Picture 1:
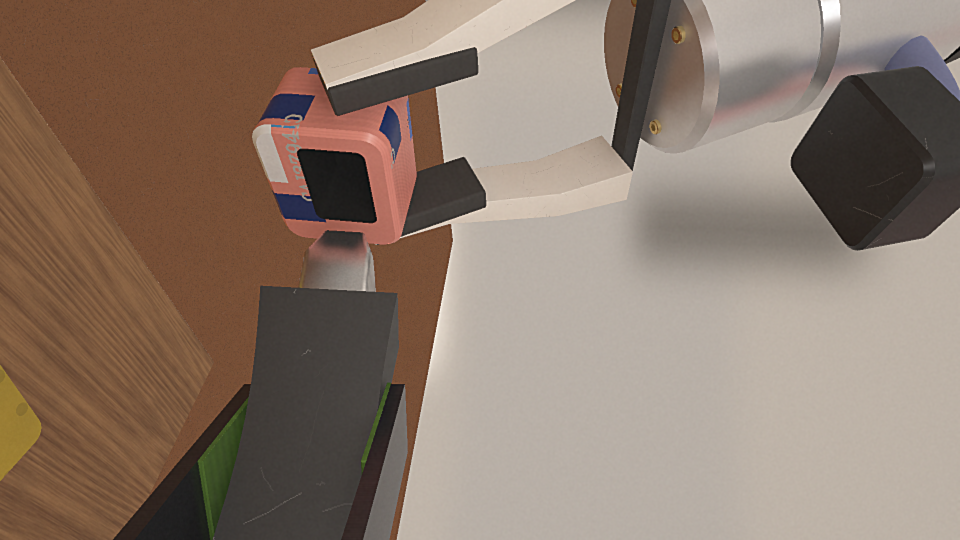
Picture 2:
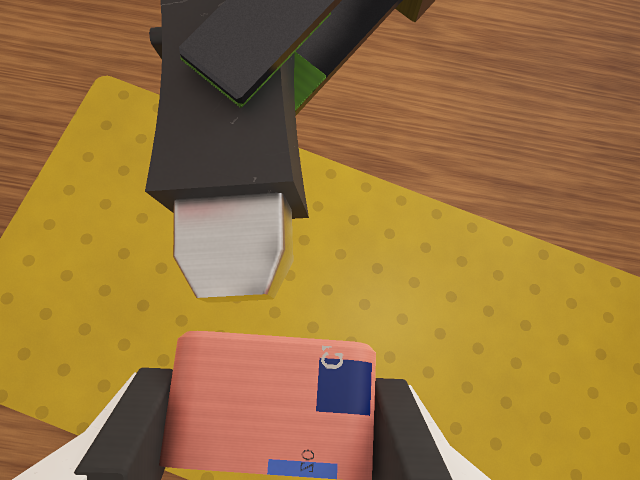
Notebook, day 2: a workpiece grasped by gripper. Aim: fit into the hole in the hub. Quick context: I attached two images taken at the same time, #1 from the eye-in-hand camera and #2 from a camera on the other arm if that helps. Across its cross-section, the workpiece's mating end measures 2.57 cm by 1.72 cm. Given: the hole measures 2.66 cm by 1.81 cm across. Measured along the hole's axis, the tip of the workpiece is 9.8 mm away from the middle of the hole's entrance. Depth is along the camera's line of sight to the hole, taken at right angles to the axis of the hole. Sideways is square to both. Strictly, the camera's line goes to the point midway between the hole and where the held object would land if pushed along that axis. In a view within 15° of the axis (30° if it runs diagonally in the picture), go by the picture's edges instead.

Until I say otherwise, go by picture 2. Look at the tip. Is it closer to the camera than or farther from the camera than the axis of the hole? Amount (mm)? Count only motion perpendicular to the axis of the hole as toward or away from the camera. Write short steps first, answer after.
Picture 2: tip at [236, 298], hole at [290, 346]
Picture 1: tip at [347, 247], hole at [339, 188]
Let g be the gap along the axis, d the offset away from picture 2's camera, and s the offset to the right in picture 2
s ≈ -13.5 mm
In picture 2 it looks 10.0 mm out along the axis: 0.99 g - 0.14 d - 0.01 s = 10.0
In picture 1 it looks 7.7 mm across the axis (right is positive): -0.87 d - 0.49 s = 7.7
Solving: g = 9.8 mm, d = -1.2 mm
Final answer: closer, 1.2 mm

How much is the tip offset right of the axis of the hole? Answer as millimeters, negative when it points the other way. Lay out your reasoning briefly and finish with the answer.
Tip at [236, 298], hole at [290, 346]
Gap along the axis ≈ 9.8 mm
Pushed straight in, it lands at [231, 340]
Its miss has a component of 59.2 px left
Scale that way ≈ 4.37 px/mm
Offset = 59.2 / 4.37 = 13.5 mm
Final answer: -13.5

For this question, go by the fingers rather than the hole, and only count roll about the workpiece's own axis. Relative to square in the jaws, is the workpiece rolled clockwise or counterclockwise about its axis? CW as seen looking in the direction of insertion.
clockwise

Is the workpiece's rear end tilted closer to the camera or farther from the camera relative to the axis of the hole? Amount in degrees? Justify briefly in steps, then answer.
Tip at [236, 298]
30 mm back along its center line: [234, 176]
If it were straight, that would be at [250, 181]
The difference has a component of 5.1 px closer to the camera
At about 1.67 px/mm, that's 5.1 / 1.67 = 3.1 mm
Its rear end leans asin(3.1 / 30) = 6° that way, so its tip points farther from the camera
Final answer: closer, 6°

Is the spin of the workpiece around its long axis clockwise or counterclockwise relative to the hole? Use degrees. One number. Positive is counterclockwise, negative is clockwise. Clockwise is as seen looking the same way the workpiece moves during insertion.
-6

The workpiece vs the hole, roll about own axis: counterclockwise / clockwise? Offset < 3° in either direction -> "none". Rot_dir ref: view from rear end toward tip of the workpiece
clockwise

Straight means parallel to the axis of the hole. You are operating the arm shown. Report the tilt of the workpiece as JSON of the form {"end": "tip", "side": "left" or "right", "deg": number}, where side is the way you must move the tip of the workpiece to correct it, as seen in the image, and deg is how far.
{"end": "tip", "side": "left", "deg": 7}

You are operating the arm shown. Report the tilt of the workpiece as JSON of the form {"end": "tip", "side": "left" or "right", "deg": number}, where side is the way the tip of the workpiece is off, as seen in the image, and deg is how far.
{"end": "tip", "side": "right", "deg": 7}

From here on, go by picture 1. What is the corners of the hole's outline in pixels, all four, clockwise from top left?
[294, 147], [364, 153], [378, 224], [317, 218]

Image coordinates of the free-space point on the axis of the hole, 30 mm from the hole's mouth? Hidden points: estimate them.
[306, 275]

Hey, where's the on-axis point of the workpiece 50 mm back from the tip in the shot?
[321, 425]

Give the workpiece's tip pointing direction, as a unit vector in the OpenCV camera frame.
[0.00, -0.85, 0.52]

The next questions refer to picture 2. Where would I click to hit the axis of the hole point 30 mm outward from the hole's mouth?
[300, 225]

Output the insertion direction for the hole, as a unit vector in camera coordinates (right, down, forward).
[-0.07, 0.94, -0.33]

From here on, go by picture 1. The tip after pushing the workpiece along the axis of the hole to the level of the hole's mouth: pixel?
[355, 222]

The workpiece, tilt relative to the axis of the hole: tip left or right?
left

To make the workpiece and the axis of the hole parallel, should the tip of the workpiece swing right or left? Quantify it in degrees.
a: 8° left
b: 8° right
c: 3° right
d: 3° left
b
